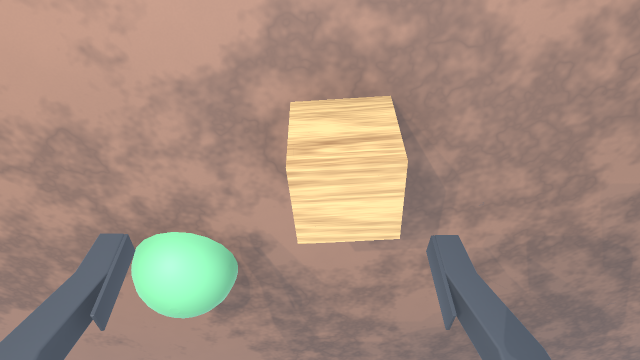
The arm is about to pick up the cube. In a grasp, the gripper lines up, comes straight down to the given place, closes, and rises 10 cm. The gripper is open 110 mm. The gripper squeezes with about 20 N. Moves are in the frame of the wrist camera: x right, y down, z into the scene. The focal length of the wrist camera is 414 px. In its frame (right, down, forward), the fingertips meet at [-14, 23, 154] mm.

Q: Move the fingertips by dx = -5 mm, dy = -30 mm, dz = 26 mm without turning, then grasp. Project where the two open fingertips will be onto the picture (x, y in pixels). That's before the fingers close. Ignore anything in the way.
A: [148, 164] and [401, 166]

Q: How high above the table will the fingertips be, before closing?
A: 18 mm

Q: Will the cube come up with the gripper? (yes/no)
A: yes
